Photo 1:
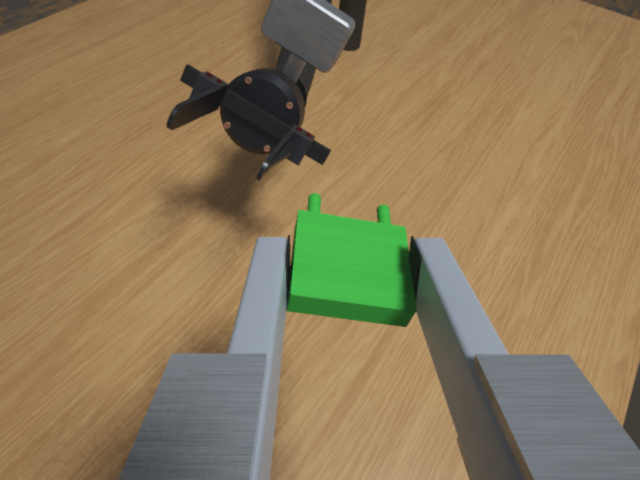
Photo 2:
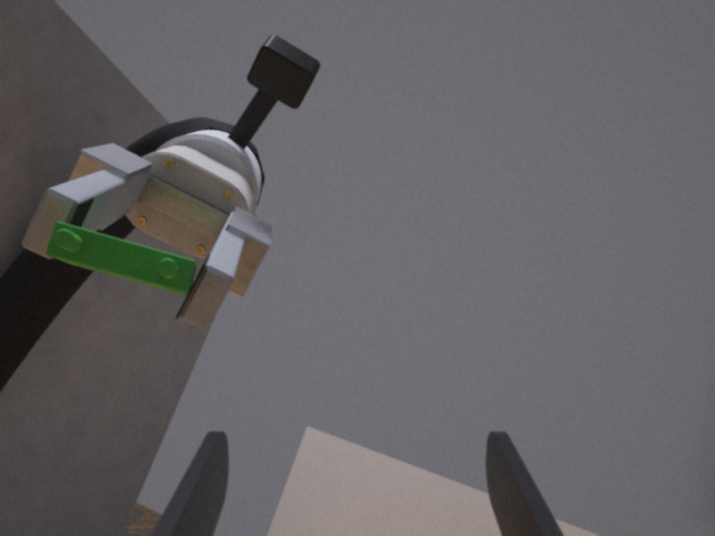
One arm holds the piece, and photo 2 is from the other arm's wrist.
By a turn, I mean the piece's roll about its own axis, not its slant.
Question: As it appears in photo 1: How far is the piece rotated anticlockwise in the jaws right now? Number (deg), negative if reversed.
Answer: -10
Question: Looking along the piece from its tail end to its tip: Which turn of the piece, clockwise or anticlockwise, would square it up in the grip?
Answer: anticlockwise
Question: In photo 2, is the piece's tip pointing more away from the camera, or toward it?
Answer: toward
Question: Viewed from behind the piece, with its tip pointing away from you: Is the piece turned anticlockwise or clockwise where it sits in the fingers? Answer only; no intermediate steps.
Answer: clockwise
